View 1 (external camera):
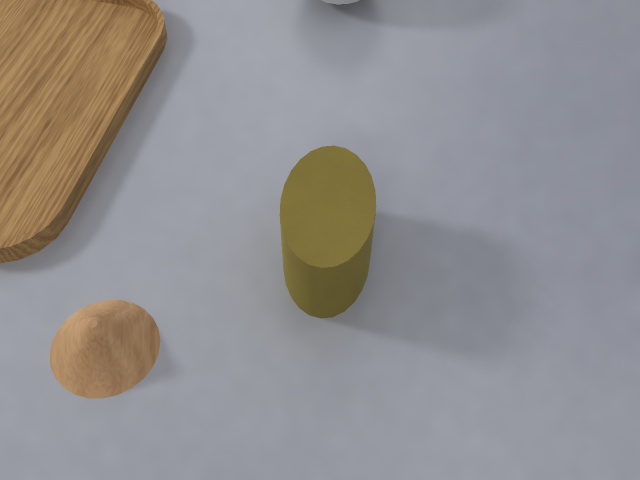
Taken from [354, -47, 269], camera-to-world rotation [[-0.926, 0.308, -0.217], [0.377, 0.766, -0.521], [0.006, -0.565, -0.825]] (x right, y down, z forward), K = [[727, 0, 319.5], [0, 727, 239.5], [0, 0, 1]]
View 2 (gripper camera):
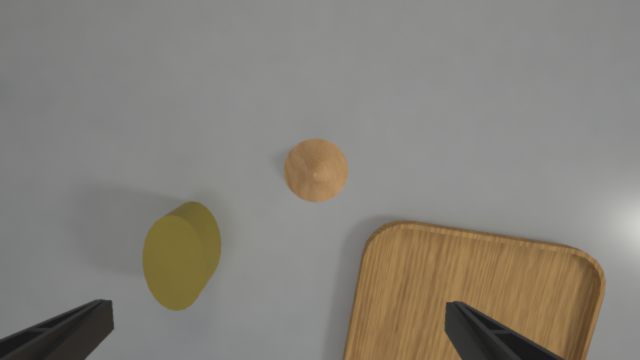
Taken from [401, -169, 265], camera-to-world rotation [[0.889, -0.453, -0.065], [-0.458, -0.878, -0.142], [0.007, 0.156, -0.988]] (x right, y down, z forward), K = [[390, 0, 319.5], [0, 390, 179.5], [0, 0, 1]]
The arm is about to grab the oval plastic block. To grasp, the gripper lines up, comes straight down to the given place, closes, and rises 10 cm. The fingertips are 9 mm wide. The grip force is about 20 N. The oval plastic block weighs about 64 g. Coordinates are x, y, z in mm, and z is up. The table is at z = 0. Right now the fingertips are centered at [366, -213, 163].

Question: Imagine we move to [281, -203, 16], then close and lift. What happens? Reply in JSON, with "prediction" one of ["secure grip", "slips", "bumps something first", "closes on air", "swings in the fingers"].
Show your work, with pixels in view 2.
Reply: Open fingertips: [109, 248] and [249, 249]
Their height above the table: 16 mm
Way in: clear.
The fingers overlap it by 23 mm from their tips.
Width at the pads: 37 mm
Once gripped, the pads press on it head-on.
Weight: about 64 g
Center of mass: [184, 252], 2 mm horizontally from the middle of where it's gripped
The pads can hold that.
Answer: {"prediction": "secure grip"}
